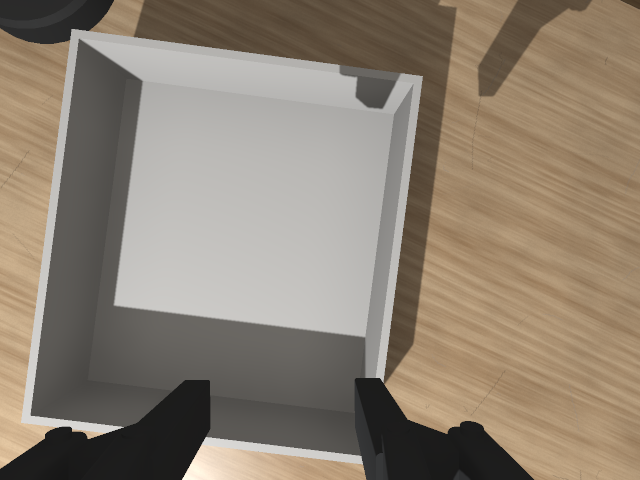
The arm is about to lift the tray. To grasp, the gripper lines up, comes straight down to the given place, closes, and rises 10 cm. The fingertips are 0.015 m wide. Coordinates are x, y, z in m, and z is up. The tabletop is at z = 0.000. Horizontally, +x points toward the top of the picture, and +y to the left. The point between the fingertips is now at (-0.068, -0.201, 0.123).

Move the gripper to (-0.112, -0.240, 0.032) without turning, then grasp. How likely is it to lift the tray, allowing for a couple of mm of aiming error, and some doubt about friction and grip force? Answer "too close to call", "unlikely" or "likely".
likely
